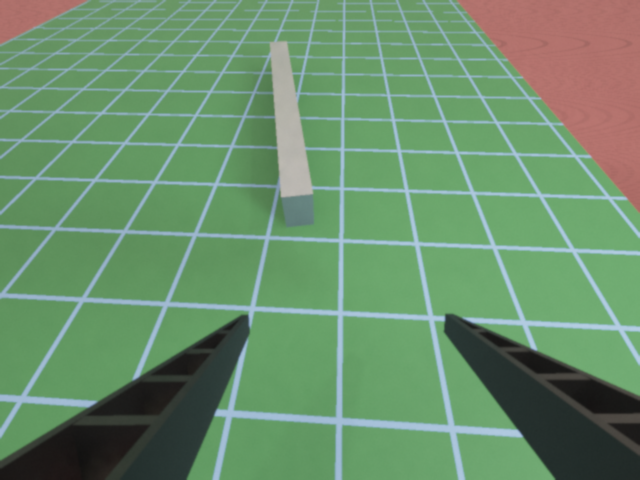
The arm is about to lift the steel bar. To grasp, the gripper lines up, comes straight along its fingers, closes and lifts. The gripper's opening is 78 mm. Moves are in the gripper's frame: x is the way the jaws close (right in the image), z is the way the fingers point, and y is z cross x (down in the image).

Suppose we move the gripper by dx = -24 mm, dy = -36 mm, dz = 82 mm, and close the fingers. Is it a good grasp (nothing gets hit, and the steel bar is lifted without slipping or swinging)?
No.

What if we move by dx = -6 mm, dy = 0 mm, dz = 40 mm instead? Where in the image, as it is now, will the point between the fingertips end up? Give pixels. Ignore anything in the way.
[328, 289]

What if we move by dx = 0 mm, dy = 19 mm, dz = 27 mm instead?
[341, 333]
